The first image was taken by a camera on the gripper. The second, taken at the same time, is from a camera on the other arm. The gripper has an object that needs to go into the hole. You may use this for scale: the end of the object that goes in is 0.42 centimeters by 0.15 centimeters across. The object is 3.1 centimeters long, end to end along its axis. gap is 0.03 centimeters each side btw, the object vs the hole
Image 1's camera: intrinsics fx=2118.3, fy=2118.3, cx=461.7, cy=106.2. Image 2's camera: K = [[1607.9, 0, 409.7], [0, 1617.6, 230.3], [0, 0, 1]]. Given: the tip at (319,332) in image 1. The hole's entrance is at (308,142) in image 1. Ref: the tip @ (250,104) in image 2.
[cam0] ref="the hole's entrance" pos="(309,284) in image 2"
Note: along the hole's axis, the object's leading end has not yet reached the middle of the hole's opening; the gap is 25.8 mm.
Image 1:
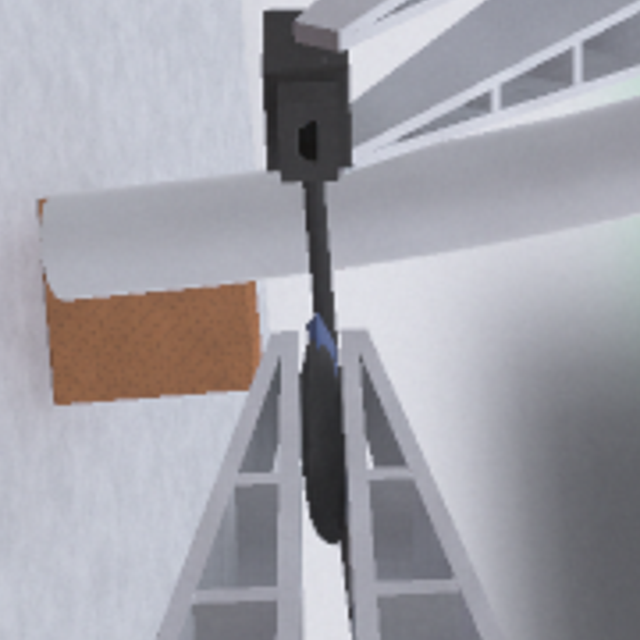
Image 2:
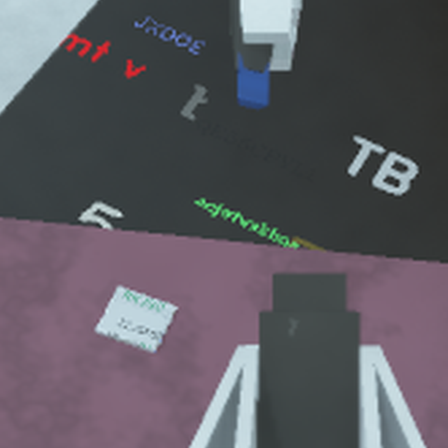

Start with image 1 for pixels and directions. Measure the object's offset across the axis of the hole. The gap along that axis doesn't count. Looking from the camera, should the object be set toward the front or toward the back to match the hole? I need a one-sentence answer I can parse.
It should be set toward the front.
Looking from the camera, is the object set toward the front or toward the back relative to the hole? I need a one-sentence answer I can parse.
It is set toward the back.
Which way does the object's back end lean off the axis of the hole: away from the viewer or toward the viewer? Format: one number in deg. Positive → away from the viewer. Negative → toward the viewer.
0
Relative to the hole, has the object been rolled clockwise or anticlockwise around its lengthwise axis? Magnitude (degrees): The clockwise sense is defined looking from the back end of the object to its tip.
Anticlockwise, 23°
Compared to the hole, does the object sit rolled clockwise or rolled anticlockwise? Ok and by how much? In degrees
Anticlockwise, 23°
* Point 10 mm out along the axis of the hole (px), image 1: (309,184)
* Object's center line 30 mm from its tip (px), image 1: (325,515)
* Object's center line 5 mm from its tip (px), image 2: (251,72)
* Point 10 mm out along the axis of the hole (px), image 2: (310,213)
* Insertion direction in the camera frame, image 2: [0.02, 0.88, -0.48]
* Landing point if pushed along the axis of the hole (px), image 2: (245,282)
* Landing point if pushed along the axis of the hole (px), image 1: (316,211)
